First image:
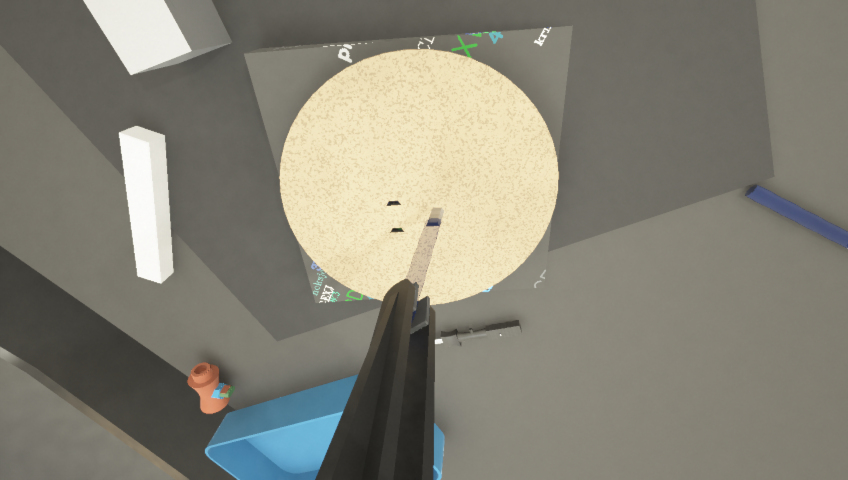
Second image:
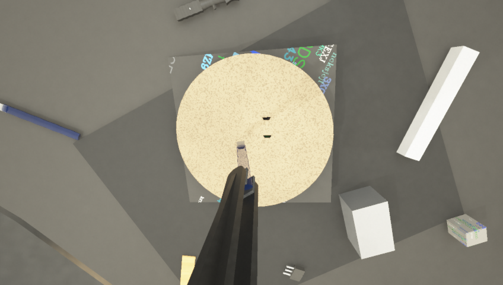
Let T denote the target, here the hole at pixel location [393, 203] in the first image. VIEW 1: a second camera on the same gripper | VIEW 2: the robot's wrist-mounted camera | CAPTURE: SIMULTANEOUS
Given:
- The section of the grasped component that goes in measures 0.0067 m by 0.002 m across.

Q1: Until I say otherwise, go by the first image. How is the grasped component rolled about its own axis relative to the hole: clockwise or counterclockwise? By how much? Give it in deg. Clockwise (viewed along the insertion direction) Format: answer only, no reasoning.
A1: 4° counterclockwise

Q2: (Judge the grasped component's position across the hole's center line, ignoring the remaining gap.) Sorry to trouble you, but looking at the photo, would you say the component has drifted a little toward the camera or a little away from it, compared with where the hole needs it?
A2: toward

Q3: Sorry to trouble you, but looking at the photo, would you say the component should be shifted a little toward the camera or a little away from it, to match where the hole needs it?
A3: away

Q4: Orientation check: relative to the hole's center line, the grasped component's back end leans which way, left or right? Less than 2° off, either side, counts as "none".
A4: left

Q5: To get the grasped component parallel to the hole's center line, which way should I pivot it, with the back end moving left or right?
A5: right
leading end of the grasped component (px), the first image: (437, 209)
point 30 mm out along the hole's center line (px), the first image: (390, 232)
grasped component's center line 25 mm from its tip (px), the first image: (429, 234)
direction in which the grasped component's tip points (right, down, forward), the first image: [0.17, -0.52, 0.84]
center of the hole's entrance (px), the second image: (267, 136)
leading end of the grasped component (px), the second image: (240, 142)
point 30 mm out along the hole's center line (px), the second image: (265, 146)
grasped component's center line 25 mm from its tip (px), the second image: (241, 151)
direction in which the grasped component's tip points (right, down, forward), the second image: [-0.08, -0.29, 0.95]
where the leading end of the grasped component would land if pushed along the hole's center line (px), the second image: (242, 138)
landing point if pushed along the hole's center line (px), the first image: (436, 198)
